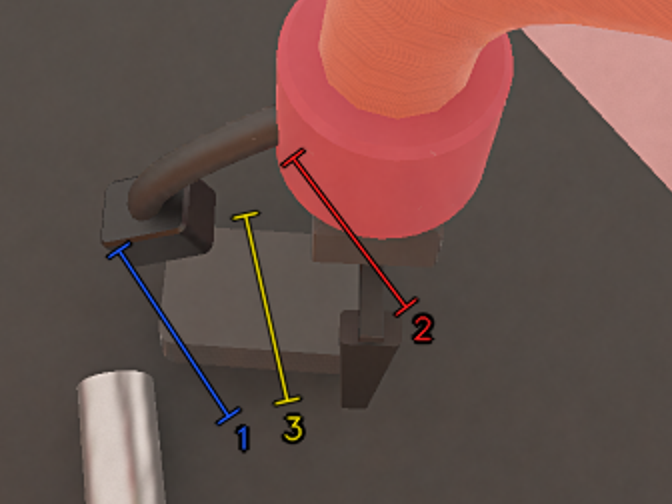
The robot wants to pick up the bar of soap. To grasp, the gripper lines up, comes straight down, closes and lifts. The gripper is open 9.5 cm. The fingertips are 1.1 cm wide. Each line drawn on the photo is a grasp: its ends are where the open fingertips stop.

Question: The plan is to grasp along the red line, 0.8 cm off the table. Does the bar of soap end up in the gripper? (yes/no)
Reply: no
